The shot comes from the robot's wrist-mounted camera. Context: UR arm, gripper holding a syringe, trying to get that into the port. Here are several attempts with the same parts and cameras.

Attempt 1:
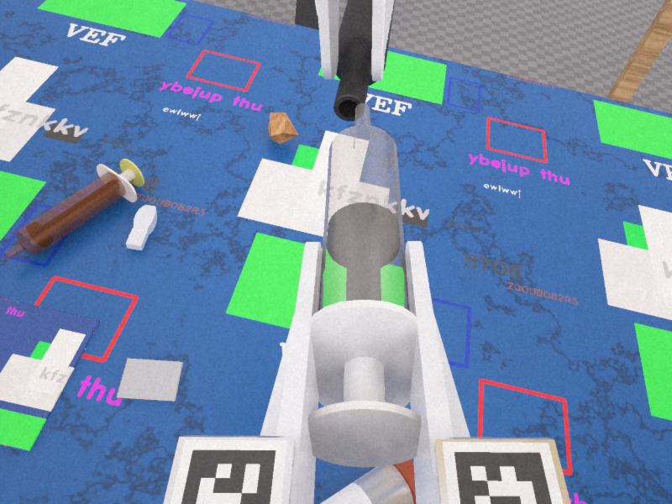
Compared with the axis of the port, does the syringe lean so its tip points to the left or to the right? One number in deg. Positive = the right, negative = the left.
-6
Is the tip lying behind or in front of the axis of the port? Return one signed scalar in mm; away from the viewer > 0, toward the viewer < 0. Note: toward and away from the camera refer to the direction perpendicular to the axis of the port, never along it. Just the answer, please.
-1.6
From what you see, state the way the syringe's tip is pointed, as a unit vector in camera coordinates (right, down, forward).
[0.02, -0.72, 0.69]

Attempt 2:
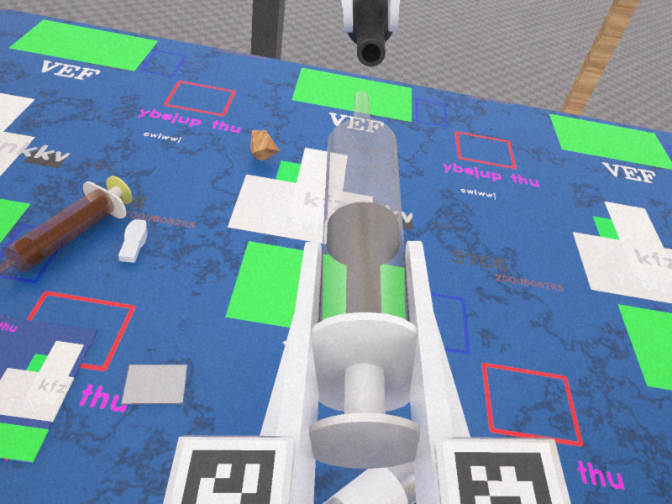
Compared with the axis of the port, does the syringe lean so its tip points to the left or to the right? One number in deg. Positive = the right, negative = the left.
0
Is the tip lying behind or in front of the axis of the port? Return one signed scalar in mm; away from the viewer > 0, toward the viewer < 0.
2.9
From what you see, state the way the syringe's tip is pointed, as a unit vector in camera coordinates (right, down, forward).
[0.02, -0.77, 0.64]
